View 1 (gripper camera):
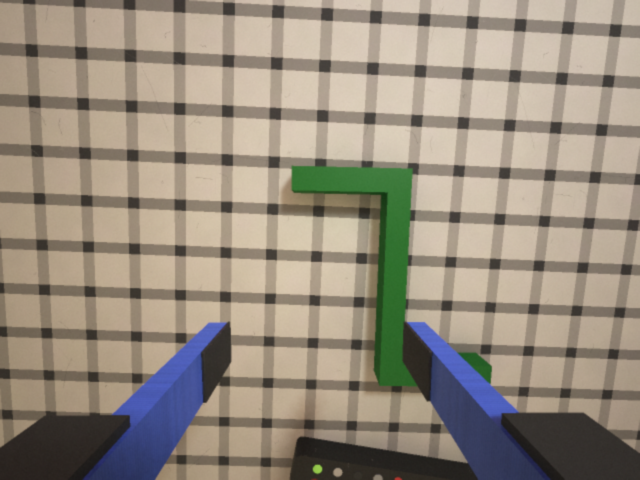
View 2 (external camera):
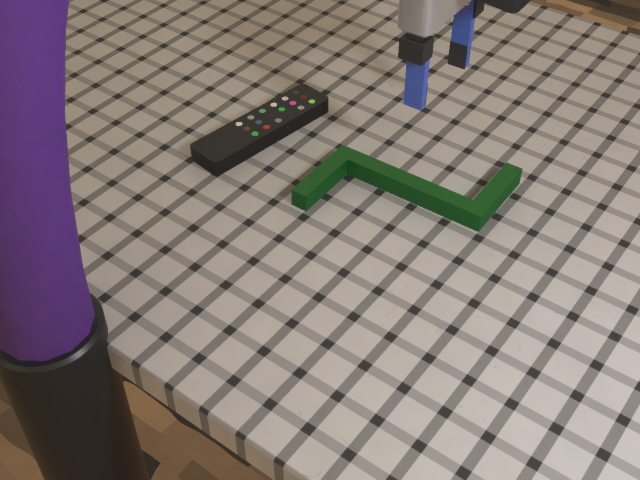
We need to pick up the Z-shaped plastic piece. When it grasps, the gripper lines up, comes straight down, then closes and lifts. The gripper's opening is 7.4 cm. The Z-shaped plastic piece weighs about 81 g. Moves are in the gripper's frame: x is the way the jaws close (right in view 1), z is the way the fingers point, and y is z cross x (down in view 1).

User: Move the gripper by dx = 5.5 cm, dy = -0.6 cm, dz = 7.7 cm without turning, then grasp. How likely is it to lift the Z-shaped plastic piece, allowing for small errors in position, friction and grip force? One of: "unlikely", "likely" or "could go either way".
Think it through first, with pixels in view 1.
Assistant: Open fingertips: (341, 281) and (439, 281)
Their height above the table: 1.1 cm
Way in: clear.
The fingers overlap it by 0.8 cm from their tips.
Width at the pads: 1.6 cm
Once gripped, the pads press on it head-on.
Weight: about 81 g
Center of mass: (391, 278), 0.2 cm horizontally from the middle of where it's gripped
The pads can hold that.
Answer: likely
